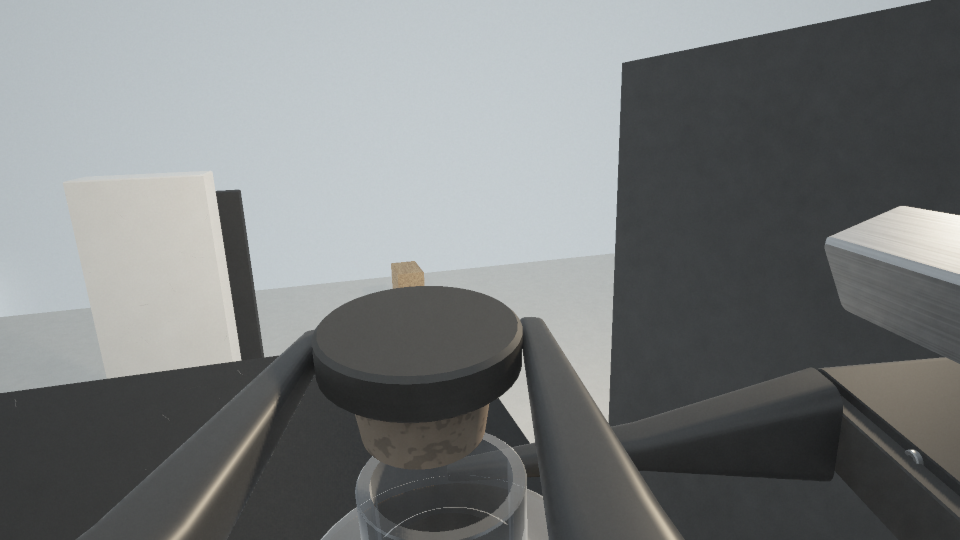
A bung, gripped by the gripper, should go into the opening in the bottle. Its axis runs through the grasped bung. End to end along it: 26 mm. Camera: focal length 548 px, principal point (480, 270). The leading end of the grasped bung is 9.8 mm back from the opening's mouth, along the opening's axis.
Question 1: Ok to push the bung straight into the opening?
Not yet. Move the bung 3.1 mm right and 4.8 mm closer to the camera. Then slide it straight in.
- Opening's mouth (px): (441, 476)
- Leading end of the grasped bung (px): (424, 427)
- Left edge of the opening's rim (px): (369, 484)
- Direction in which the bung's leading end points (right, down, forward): [0.01, 0.94, 0.35]
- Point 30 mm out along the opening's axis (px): (433, 354)
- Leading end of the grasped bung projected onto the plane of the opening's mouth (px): (427, 463)
